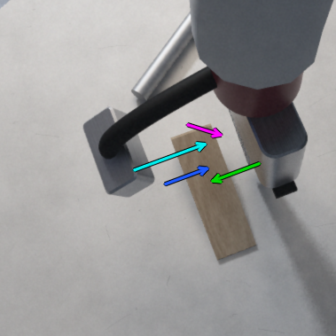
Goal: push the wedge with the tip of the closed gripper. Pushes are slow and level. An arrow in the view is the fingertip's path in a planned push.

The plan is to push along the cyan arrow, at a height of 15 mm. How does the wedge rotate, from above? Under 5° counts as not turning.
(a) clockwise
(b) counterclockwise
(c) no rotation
a
